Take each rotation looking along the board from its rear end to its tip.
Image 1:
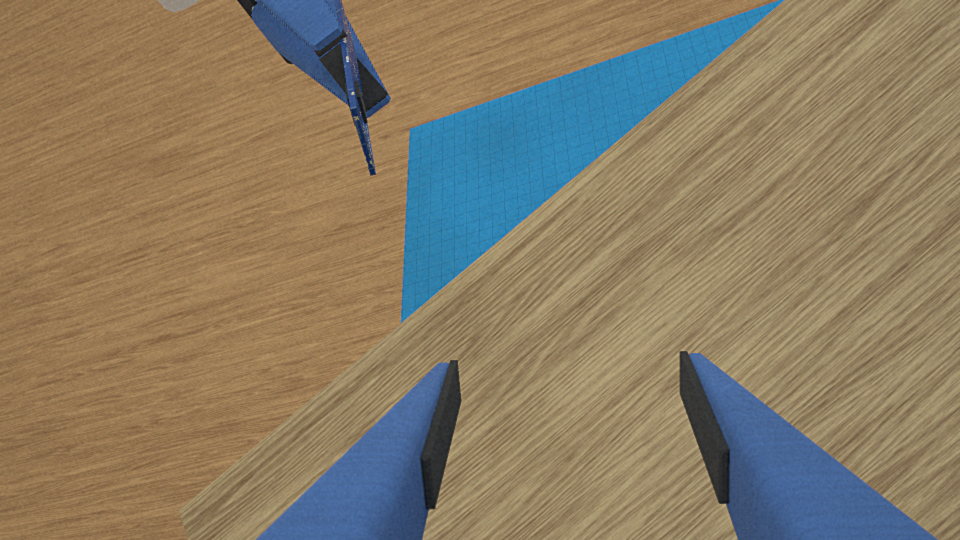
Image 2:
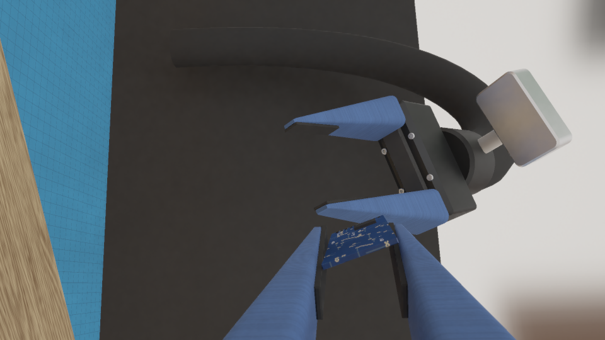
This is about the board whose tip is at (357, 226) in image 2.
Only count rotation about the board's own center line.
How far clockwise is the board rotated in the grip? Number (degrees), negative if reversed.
-18
